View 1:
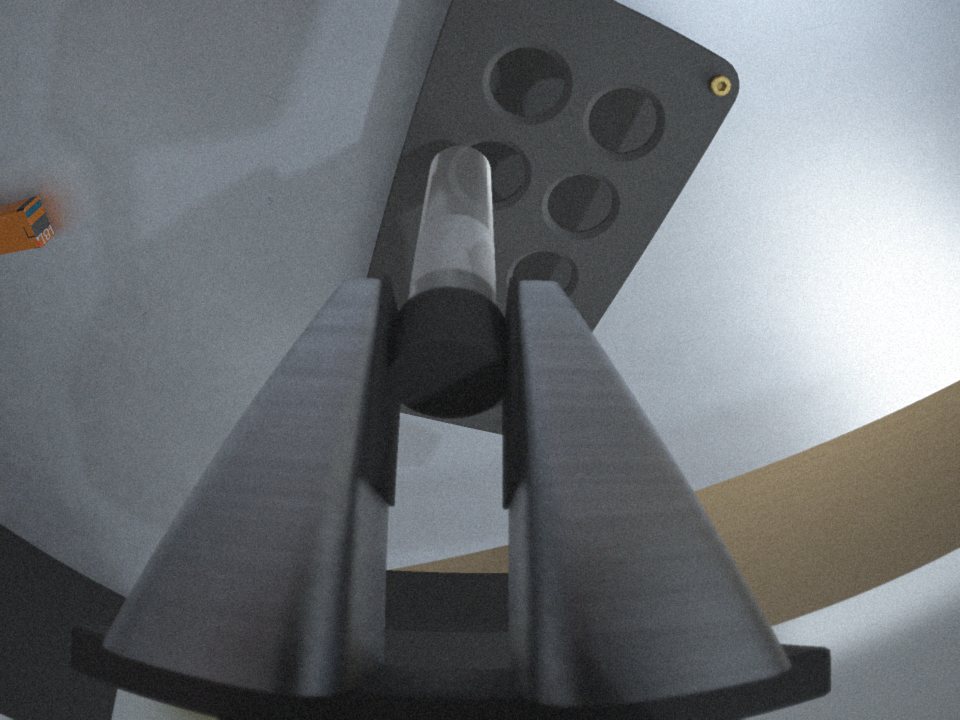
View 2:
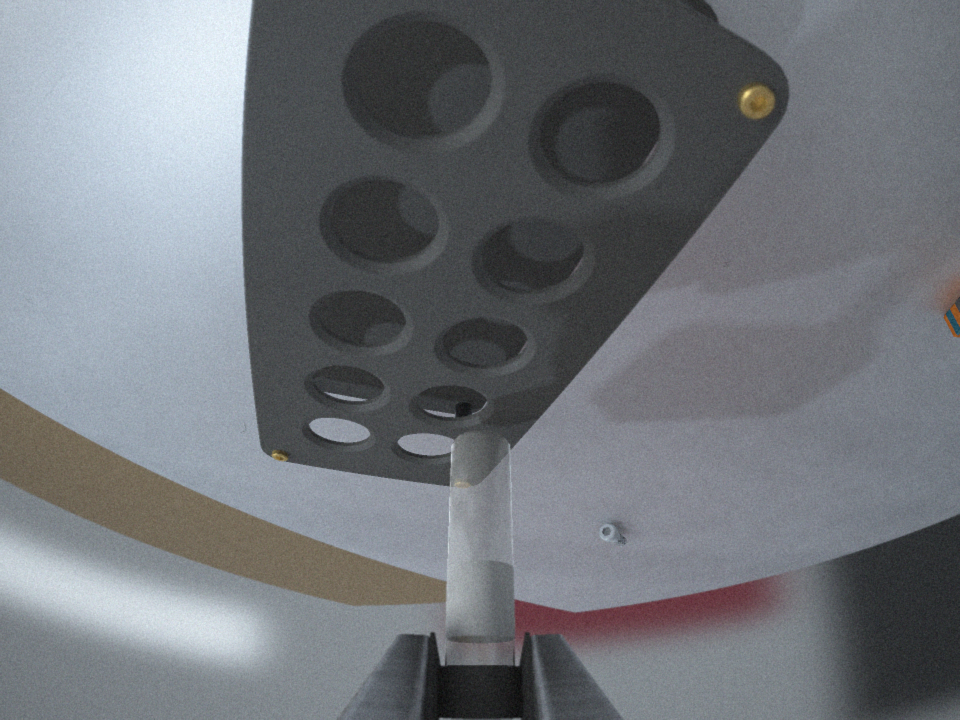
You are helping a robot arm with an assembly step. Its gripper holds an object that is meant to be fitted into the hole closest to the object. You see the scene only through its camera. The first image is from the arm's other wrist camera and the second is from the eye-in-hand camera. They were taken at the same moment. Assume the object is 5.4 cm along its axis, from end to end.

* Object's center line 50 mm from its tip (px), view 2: (479, 697)
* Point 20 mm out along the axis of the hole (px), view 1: (491, 220)
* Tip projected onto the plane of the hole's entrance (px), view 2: (480, 416)
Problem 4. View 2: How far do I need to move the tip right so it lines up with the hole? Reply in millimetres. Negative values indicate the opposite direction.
-6.1
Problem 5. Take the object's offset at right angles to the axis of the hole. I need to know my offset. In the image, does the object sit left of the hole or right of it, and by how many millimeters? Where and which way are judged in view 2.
Right of it, 6.1 mm
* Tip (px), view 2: (480, 443)
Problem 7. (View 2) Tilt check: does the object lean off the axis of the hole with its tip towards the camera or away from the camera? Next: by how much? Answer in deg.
Away, 3.1°
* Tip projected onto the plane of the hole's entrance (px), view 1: (461, 158)
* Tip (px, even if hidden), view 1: (460, 170)
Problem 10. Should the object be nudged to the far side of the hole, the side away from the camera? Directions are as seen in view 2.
No
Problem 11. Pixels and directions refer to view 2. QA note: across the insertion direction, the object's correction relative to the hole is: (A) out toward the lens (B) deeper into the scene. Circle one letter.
A
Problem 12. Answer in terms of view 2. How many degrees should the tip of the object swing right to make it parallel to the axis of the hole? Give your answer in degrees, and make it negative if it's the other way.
-0.3
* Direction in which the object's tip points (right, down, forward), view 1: [0.00, -0.74, 0.67]
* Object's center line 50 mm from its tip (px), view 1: (449, 359)
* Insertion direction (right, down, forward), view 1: [0.00, -0.71, 0.71]
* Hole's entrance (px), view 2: (451, 408)
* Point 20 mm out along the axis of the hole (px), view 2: (448, 500)
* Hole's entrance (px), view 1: (490, 175)
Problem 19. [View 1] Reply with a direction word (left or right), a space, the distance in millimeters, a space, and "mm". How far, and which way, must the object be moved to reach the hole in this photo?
right 6.0 mm
